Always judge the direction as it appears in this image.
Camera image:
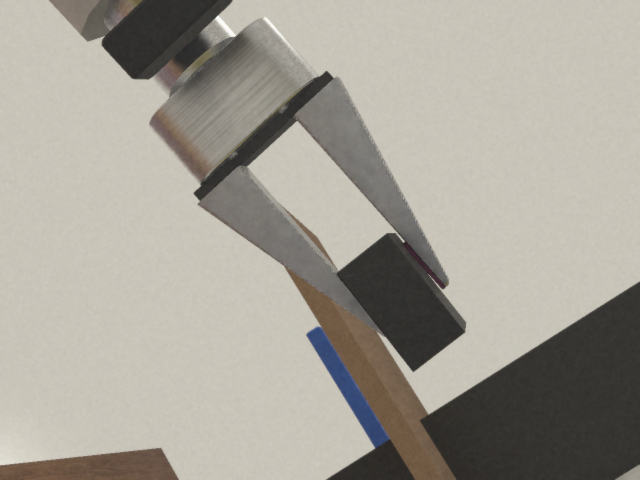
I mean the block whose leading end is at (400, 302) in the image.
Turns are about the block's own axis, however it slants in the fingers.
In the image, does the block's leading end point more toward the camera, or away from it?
toward
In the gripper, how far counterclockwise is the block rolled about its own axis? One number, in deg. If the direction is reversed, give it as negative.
-3.4
